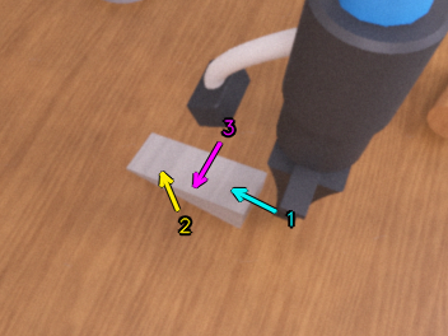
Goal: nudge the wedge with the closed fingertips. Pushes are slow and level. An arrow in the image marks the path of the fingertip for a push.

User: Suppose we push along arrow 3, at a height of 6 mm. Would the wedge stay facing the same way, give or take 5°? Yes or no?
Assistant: No
